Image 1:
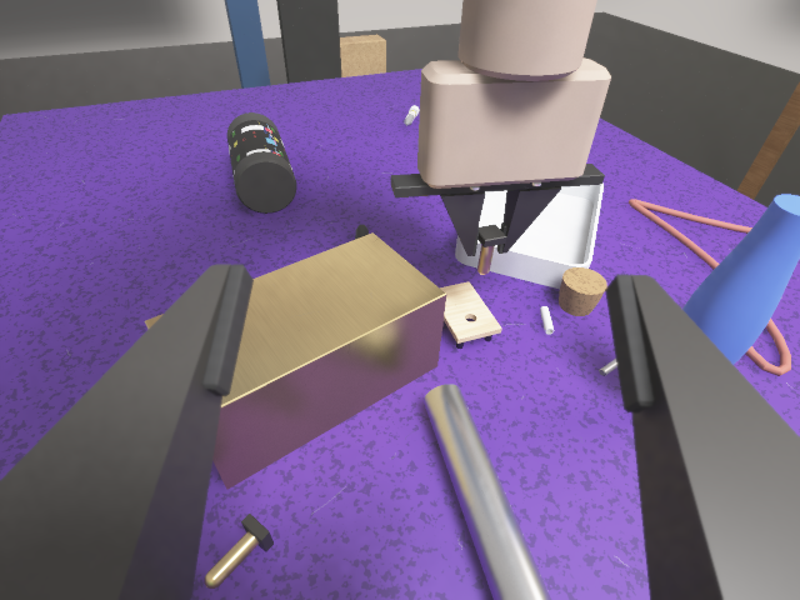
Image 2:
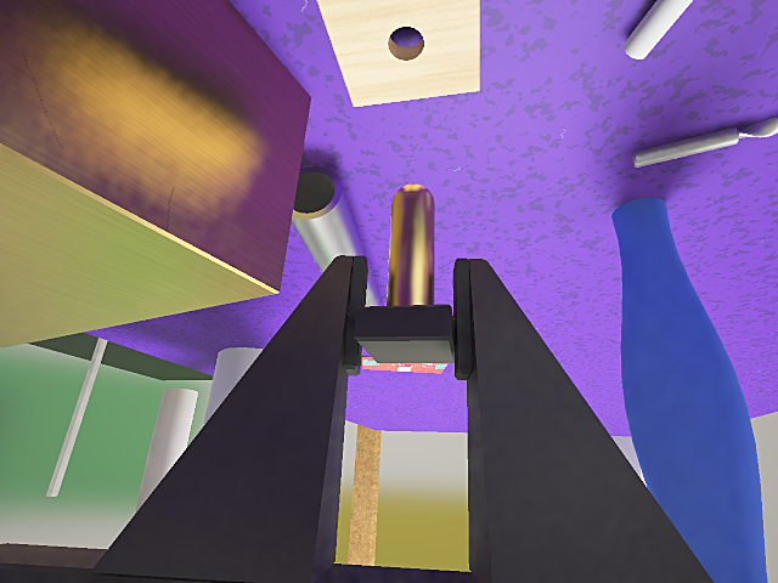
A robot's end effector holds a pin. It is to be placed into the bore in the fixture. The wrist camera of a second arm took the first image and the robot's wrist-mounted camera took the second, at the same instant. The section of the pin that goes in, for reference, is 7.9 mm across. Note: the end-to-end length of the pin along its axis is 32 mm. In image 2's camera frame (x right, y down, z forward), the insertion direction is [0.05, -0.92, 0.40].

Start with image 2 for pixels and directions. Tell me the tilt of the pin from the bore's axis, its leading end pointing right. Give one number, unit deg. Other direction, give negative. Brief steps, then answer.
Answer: Leading end at [413, 188]
30 mm back along its center line: [409, 343]
If it were straight, that would be at [409, 343]
The difference has a component of 0.0 px left
At about 6.33 px/mm, that's 0.0 / 6.33 = 0.0 mm
Its back end leans asin(0.0 / 30) = 0° that way
So: 0
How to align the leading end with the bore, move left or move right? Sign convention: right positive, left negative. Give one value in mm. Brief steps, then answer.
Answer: Leading end at [413, 188], bore at [406, 44]
Gap along the axis ≈ 39.2 mm
Pushed straight in, it lands at [417, 44]
Its miss has a component of 11.7 px right
Scale that way ≈ 4.48 px/mm
Offset = 11.7 / 4.48 = 2.6 mm
So: -2.6
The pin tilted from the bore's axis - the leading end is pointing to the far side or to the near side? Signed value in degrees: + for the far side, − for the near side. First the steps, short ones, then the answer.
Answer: If it were straight, the pin would be seen about 53° from end-on
It's seen about 53° from end-on
Its back end leans 53 - 53 = 0°
So: 0
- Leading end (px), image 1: [482, 273]
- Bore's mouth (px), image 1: [470, 317]
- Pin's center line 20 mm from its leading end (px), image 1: [487, 247]
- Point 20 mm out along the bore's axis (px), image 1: [474, 296]
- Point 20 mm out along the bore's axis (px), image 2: [403, 111]
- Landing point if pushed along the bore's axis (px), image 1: [474, 317]
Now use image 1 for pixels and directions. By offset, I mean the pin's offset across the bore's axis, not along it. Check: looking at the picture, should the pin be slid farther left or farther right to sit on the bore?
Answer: Farther left
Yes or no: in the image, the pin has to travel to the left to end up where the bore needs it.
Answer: Yes
